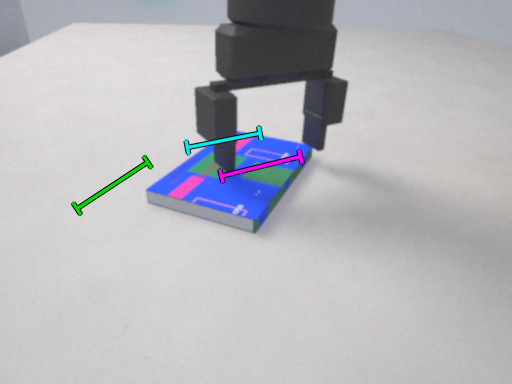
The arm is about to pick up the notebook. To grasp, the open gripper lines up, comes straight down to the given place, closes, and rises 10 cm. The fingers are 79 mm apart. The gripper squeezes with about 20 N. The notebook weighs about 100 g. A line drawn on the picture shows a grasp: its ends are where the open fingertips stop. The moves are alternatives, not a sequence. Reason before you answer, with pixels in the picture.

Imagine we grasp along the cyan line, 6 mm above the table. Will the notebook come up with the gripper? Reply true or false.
Open fingertips: (187, 147) and (259, 133)
Way in: clear.
The fingers overlap it by 6 mm from their tips.
They meet a corner or a slope.
That's too steep for friction to hold.
Answer: false

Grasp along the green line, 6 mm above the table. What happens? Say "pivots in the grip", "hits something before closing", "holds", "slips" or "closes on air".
Open fingertips: (76, 208) and (147, 162)
Way in: clear.
Between the pads: nothing. They close 21 mm to the side of it.
Answer: closes on air
